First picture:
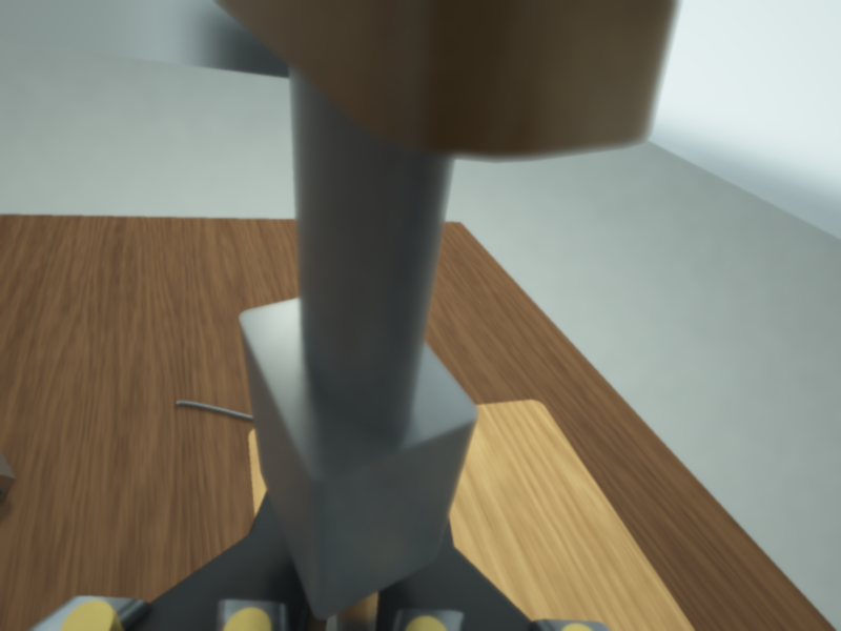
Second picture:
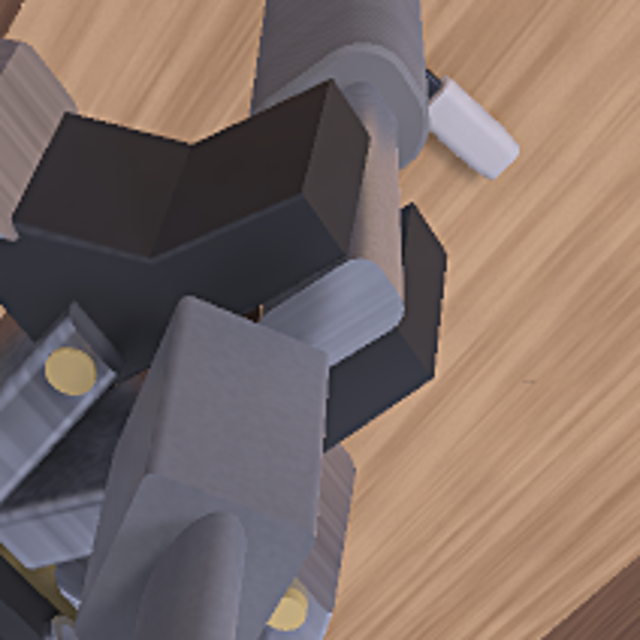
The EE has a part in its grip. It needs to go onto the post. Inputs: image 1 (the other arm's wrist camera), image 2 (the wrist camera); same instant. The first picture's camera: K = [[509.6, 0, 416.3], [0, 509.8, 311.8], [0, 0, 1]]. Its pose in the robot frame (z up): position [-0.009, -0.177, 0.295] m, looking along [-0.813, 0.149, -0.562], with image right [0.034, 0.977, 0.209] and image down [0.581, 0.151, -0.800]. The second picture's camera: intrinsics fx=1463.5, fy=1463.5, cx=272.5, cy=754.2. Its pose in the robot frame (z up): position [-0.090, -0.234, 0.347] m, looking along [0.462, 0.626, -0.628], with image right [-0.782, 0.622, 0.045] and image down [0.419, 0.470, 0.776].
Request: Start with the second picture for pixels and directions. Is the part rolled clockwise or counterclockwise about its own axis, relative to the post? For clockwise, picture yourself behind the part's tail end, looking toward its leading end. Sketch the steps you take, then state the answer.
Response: Across its leading end, its midline runs from (145, 377) to (289, 435)
Matched to the post, that would run from (169, 350) to (263, 459)
So it's rolled about 31° counterclockwise
So: Counterclockwise
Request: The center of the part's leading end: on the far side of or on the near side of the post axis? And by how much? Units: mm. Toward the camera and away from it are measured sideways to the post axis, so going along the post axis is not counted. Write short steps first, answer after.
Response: The second picture: leading end at (218, 406), post at (330, 320)
The first picture: leading end at (344, 511), post at (360, 455)
Let g be the gap along the axis, d the offset away from the second picture's camera, and s the offset to the right in the second picture
s ≈ -8.8 mm
In the second picture it looks 7.2 mm out along the axis: 0.47 g + 0.88 d + 0.06 s = 7.2
In the first picture it looks -5.7 mm out along the axis: 0.63 g - 0.56 d + 0.54 s = -5.7
Solving: g = 4.3 mm, d = 6.5 mm
So: Far side, 6.5 mm
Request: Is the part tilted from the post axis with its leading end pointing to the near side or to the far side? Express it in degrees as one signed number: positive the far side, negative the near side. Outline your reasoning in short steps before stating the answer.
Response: If it were straight, the part would be seen about 31° from end-on
It's seen about 36° from end-on
Its tail end leans 36 - 31 = 5° to the far side, so its leading end points to the near side
So: -5
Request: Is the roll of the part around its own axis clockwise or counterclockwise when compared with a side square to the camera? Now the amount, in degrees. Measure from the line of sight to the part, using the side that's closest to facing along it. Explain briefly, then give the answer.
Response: Across its leading end, its midline runs from (145, 377) to (289, 435)
Square to the camera, that would run from (141, 393) to (294, 420)
So it's rolled about 14° clockwise
So: Clockwise, 14°
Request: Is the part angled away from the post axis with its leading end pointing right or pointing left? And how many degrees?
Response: Right, 1°
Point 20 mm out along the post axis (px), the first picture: (361, 333)
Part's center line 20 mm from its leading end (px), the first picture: (350, 383)
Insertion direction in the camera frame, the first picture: [-0.07, 0.81, 0.58]
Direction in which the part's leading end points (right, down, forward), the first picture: [-0.11, 0.77, 0.63]
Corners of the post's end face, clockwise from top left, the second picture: (247, 325), (367, 248), (413, 315), (295, 387)
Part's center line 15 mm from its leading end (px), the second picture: (200, 521)
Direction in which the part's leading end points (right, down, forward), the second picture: [0.07, -0.75, 0.65]
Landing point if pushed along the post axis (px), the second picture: (221, 380)
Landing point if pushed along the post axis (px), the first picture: (345, 533)
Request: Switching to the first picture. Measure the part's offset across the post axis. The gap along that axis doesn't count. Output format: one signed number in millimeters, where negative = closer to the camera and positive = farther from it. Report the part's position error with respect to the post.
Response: -10.8
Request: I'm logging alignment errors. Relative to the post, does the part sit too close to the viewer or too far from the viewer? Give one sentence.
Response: It sits too close to the viewer.
